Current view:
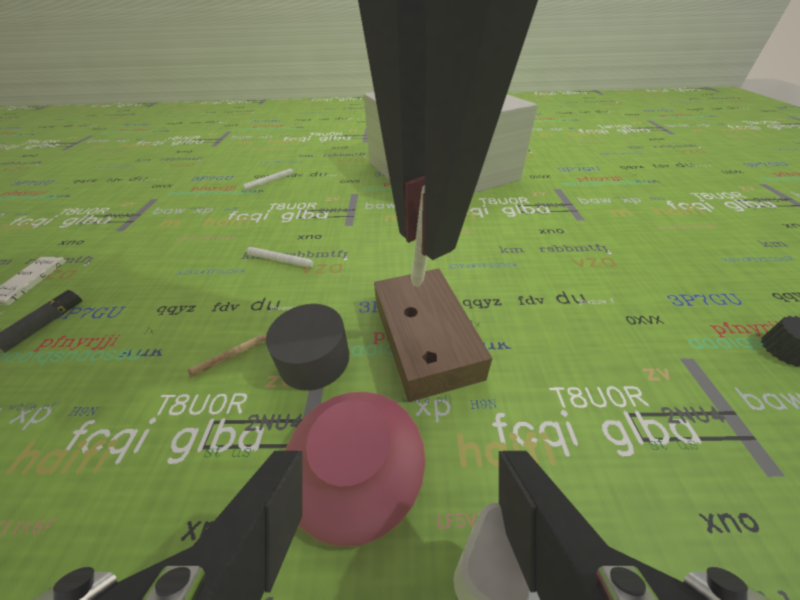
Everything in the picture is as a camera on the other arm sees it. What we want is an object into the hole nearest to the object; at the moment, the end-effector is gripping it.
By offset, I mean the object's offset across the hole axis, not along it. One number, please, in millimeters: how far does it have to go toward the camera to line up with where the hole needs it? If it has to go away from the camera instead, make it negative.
-3 mm
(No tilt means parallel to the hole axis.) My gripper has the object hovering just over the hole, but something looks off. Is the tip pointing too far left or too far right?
Too far left.
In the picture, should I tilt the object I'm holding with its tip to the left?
No
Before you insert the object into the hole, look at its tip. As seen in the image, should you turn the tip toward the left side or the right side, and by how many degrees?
The right side, 5 degrees
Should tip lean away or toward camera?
toward
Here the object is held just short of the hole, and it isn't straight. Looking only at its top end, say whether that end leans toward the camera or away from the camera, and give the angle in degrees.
Toward the camera, 8°
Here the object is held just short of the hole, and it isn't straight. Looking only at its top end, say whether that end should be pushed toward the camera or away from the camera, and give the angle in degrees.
Away from the camera, 8°
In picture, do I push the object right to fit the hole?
No
